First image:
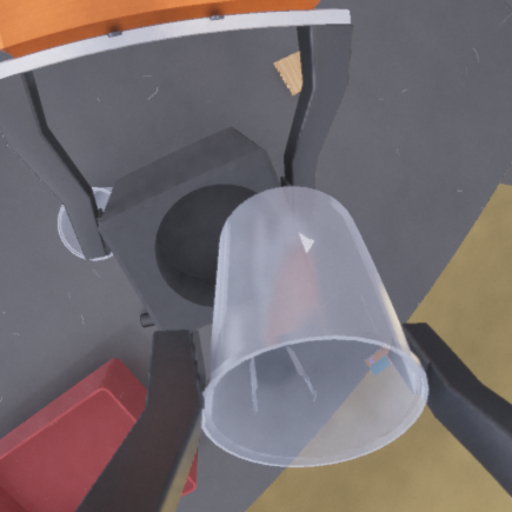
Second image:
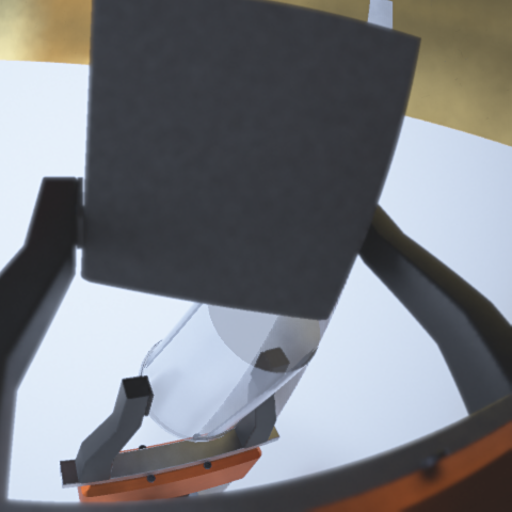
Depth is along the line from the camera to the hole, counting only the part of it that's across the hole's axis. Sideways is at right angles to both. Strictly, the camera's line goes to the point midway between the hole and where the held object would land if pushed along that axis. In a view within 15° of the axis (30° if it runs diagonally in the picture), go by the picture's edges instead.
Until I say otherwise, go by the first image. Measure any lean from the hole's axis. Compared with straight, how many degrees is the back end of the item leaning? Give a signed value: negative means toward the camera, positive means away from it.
+10.1°

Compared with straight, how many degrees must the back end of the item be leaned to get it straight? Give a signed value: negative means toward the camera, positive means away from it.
-10.1°

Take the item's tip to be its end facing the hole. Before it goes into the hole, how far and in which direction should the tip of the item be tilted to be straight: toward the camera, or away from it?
10.1° away from the camera

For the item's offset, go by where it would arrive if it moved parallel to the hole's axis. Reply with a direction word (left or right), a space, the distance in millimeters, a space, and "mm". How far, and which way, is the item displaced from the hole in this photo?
right 21.8 mm

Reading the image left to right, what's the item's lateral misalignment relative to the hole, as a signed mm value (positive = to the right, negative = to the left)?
+21.8 mm

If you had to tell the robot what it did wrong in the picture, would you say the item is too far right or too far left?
I'd say it's too far right.

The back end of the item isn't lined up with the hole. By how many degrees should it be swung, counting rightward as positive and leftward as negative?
+13.0°

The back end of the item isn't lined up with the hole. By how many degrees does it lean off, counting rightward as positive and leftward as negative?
-13.0°
